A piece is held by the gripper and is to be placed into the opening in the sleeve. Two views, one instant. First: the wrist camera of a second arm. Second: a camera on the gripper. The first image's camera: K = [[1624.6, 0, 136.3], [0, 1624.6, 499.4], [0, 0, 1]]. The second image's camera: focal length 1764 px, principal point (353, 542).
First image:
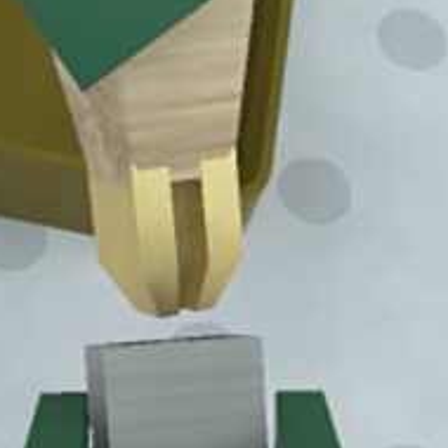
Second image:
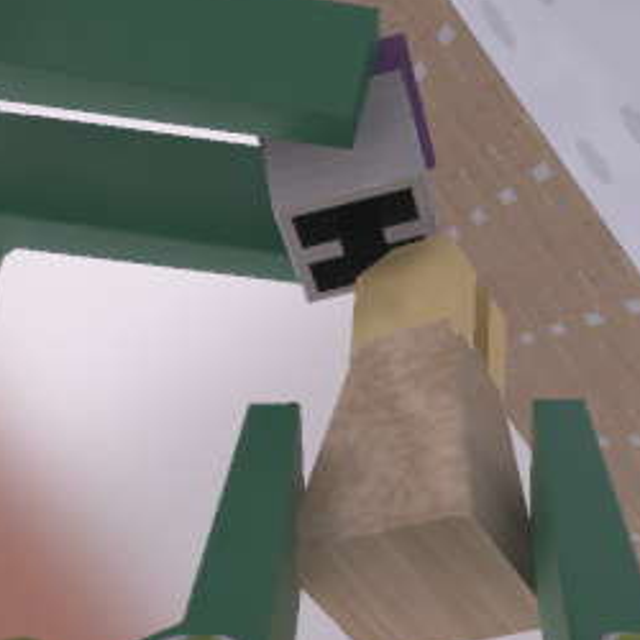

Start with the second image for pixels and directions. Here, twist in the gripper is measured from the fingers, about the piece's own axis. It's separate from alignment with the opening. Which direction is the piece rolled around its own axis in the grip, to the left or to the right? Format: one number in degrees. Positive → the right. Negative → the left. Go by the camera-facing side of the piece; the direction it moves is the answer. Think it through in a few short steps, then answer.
Across its tip, its midline runs from (406, 267) to (460, 251)
Square in the fingers, that would run from (403, 258) to (462, 260)
So it's rolled about 25° to the left
Answer: -25
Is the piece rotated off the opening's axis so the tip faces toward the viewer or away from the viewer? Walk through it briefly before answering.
If it were straight, the piece would be seen about 50° from end-on
It's seen about 48° from end-on
Its rear end leans 50 - 48 = 2° toward the viewer, so its tip points away from the viewer
Answer: Away
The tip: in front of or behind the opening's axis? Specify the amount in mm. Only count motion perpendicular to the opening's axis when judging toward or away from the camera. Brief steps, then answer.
The second image: tip at (433, 259), opening at (363, 241)
The first image: tip at (174, 309), opening at (169, 340)
Let g be the gap along the axis, d the offset away from the second image's camera, and s the offset to the right in the second image
s ≈ 8.2 mm
In the second image it looks 3.8 mm out along the axis: 0.75 g + 0.66 d - 0.02 s = 3.8
In the first image it looks 0.9 mm across the axis (right is positive): 0.99 d - 0.11 s = 0.9
Solving: g = 3.7 mm, d = 1.8 mm
Answer: Behind, 1.8 mm
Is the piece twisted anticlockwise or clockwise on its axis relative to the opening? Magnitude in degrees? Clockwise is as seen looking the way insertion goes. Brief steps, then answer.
Across its tip, its midline runs from (406, 267) to (460, 251)
Matched to the opening, that would run from (403, 262) to (462, 256)
So it's rolled about 15° anticlockwise
Answer: Anticlockwise, 15°
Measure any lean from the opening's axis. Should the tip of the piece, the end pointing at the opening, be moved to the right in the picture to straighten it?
No
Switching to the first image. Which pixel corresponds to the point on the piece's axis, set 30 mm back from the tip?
(151, 68)
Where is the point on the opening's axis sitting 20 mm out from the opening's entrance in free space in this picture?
(157, 175)
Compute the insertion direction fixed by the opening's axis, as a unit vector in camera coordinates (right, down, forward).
[0.07, 0.99, 0.12]
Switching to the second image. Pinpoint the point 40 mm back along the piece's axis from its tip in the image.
(421, 523)
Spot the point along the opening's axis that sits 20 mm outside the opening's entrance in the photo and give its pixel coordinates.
(387, 366)
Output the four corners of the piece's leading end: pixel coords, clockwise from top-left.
(393, 248), (447, 232), (472, 269), (419, 285)
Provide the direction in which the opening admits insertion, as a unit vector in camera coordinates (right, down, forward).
[-0.14, -0.84, 0.53]
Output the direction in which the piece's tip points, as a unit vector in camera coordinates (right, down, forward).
[0.06, -0.84, 0.54]
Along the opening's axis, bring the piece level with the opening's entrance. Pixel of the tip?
(428, 237)
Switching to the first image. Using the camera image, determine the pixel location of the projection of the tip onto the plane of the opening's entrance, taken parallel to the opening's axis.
(176, 338)
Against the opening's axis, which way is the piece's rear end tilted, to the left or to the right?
Left
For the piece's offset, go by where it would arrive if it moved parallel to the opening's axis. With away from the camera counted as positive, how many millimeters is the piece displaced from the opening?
8.3 mm
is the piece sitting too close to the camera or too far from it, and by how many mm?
too far from the camera, 8.3 mm
